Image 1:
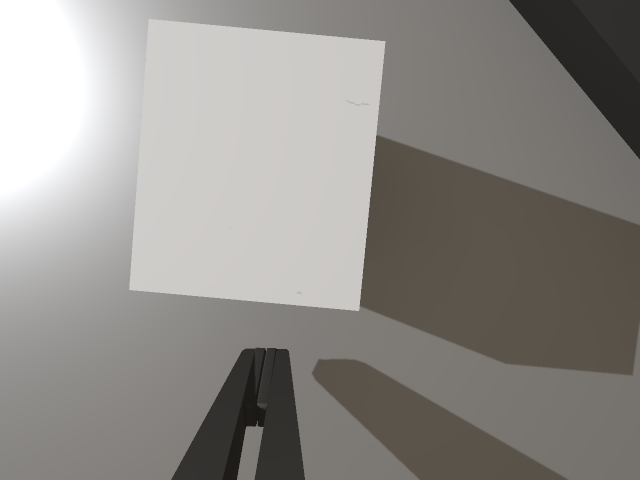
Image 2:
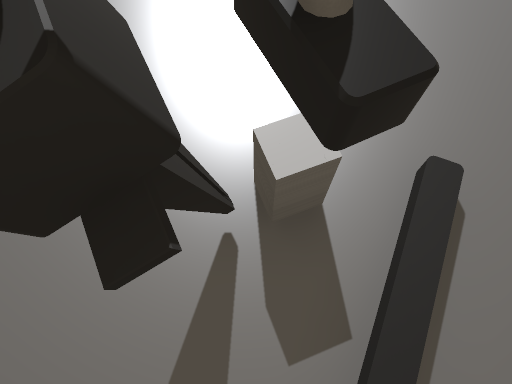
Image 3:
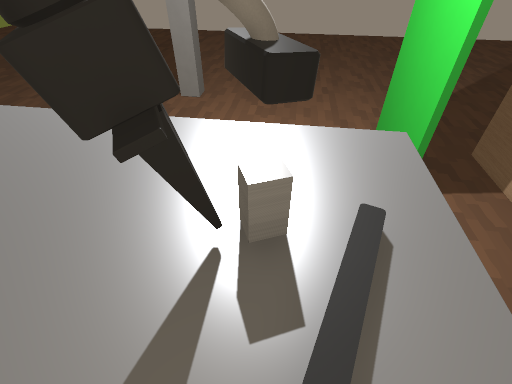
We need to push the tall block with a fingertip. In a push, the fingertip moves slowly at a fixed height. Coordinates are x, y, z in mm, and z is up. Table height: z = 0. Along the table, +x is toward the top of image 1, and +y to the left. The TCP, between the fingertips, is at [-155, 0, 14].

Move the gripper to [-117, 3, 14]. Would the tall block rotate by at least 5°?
Yes.

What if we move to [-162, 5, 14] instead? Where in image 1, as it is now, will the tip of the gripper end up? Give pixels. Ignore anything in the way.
[245, 384]

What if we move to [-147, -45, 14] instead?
[466, 322]

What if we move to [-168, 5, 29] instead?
[232, 440]
